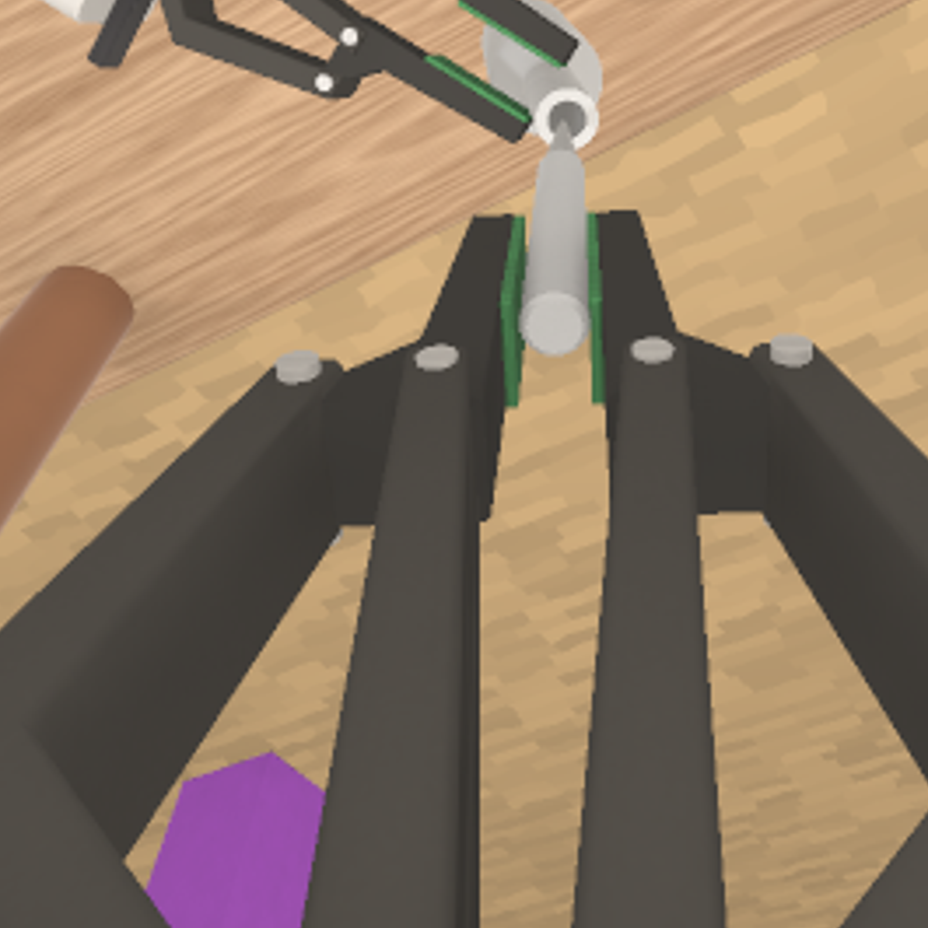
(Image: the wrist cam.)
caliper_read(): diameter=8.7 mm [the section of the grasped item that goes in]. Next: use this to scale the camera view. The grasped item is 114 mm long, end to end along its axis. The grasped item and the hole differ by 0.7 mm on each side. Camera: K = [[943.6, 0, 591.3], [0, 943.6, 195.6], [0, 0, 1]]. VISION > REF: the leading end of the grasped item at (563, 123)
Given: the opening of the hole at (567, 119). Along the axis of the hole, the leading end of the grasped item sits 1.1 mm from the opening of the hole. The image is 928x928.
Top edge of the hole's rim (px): (567, 100)
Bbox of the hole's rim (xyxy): [547, 100, 586, 138]
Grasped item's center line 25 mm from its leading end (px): (561, 151)
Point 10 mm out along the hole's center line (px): (572, 129)
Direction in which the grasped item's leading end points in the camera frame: [-0.02, -0.32, 0.95]
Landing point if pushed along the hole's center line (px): (562, 122)
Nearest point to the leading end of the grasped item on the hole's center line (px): (567, 120)
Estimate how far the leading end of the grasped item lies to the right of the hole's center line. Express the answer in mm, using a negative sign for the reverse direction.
-1.2
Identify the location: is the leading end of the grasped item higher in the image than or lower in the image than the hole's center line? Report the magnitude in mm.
Lower, 0.7 mm
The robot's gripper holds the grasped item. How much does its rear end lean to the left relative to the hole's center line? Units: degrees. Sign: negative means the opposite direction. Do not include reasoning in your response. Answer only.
+7
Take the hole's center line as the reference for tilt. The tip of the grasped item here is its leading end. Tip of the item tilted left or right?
Right
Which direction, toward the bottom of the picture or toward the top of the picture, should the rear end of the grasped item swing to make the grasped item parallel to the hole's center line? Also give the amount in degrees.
Up, 1°
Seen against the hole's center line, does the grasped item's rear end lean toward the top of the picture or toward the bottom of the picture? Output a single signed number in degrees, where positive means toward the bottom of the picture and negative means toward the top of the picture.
+1
